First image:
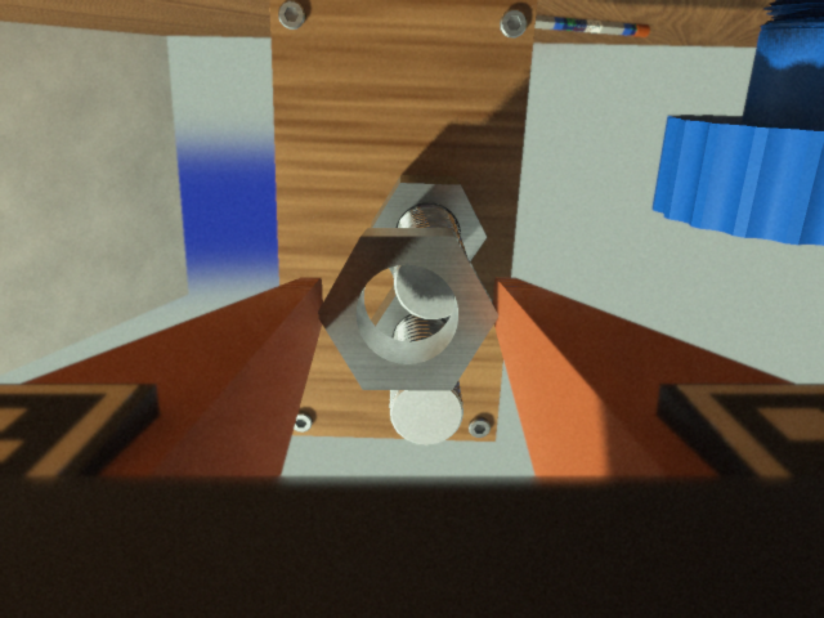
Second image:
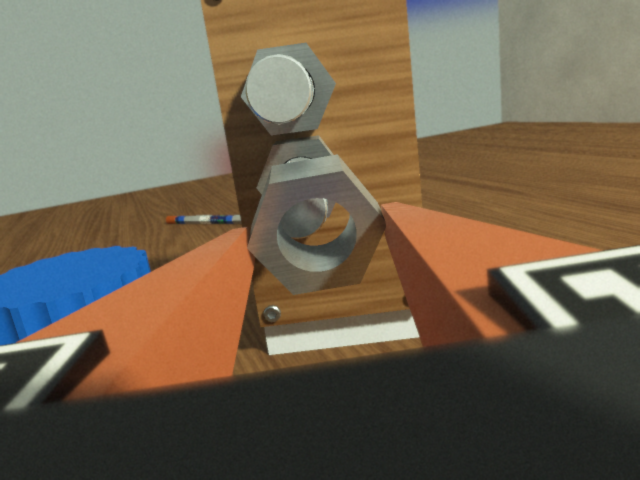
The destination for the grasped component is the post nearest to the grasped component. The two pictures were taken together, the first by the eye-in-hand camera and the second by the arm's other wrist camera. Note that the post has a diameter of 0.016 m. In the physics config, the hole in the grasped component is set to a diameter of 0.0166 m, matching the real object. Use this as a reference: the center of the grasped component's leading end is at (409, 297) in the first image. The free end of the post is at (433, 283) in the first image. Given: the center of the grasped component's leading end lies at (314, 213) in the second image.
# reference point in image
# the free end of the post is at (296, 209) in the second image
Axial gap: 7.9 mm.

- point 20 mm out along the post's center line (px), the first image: (437, 320)
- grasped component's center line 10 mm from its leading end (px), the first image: (407, 310)
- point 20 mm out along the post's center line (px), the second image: (291, 231)
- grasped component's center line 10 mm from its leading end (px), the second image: (316, 229)
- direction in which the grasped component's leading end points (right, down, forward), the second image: [-0.04, -0.39, 0.92]
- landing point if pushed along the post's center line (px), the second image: (314, 205)
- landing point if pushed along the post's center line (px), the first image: (409, 284)
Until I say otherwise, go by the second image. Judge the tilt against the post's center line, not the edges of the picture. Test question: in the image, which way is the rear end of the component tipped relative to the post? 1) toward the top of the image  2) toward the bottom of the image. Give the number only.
2
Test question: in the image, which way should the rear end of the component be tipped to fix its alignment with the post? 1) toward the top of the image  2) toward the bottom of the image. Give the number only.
1
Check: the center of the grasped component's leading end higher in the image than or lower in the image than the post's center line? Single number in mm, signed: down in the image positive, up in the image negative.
-1.1
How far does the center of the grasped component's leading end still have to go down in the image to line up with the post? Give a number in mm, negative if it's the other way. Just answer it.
1.1
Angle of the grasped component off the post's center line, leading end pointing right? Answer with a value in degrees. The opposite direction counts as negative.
-3
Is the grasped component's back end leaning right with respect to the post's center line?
yes
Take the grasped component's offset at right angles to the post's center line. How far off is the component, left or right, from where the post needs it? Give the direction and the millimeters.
4.6 mm right
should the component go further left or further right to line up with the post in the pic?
further left
